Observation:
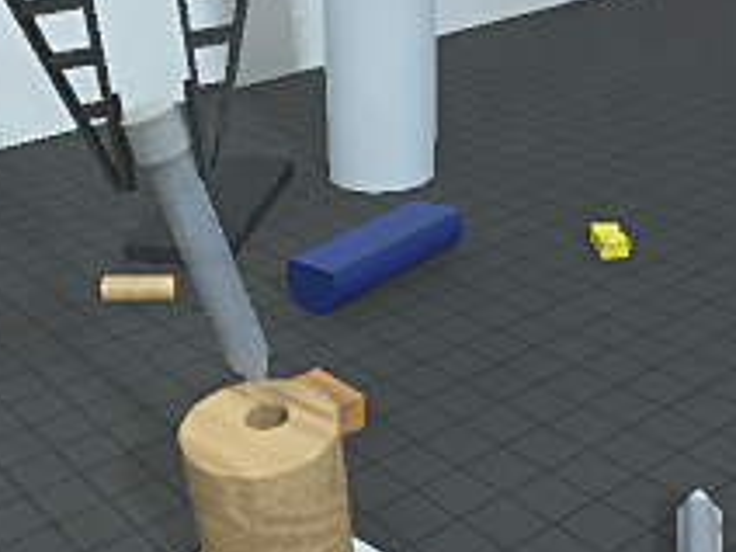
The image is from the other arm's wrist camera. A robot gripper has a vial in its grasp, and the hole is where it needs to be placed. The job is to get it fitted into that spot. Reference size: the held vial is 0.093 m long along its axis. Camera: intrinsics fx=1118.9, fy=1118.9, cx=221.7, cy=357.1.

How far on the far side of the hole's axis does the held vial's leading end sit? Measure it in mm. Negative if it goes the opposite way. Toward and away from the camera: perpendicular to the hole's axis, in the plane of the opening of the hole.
0
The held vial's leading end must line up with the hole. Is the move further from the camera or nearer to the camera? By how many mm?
0 mm
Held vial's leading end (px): (260, 386)
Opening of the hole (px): (265, 415)
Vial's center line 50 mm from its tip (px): (203, 247)
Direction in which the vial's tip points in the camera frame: [0.34, 0.80, 0.50]
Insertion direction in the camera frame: [0.14, 0.84, 0.53]
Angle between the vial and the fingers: 11°
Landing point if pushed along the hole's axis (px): (264, 415)
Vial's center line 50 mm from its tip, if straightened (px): (238, 239)
